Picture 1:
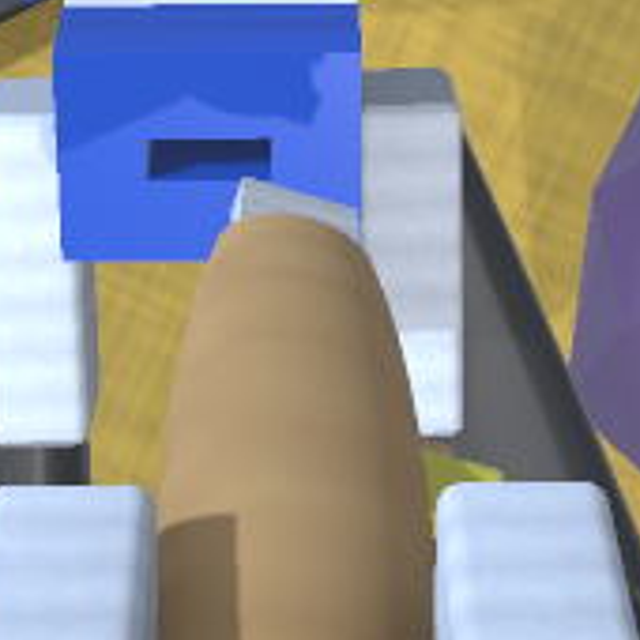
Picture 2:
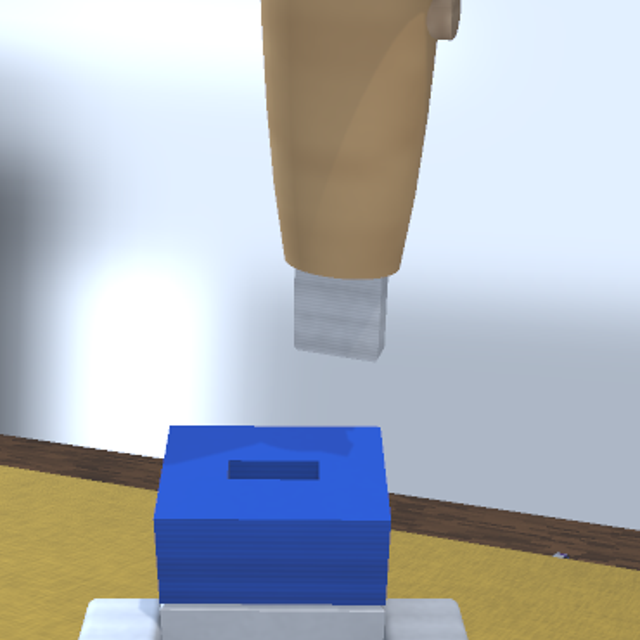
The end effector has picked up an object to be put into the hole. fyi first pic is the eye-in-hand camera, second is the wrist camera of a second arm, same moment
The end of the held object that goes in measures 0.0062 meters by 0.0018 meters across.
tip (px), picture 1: (294, 207)
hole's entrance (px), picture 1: (209, 159)
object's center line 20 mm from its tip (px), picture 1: (296, 395)
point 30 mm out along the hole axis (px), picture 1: (190, 432)
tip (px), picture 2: (339, 350)
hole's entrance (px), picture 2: (273, 470)
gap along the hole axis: 9 mm
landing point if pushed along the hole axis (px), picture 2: (335, 459)
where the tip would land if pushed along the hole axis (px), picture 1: (294, 135)

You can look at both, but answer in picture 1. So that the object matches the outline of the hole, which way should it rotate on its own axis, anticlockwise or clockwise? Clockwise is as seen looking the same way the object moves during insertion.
anticlockwise

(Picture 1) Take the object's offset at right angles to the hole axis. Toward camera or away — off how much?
2 mm toward the camera.

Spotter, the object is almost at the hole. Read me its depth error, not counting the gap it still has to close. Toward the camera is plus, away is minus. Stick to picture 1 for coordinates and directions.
+2 mm

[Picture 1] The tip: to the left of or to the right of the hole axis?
right

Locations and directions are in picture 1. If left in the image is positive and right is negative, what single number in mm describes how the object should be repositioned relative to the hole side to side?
+5 mm

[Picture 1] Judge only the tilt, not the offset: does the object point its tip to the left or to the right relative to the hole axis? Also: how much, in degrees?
0°
